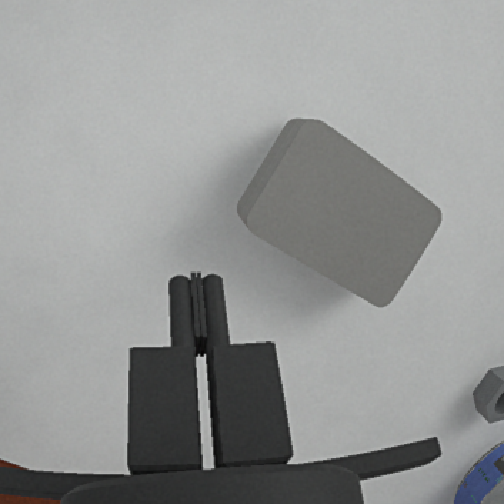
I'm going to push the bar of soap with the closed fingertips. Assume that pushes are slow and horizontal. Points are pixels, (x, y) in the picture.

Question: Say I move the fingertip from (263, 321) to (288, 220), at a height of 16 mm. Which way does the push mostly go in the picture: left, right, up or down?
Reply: up

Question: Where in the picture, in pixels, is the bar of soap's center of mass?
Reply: (342, 213)

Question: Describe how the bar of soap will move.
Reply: It slides, and turns clockwise by about 20° (seen from above).
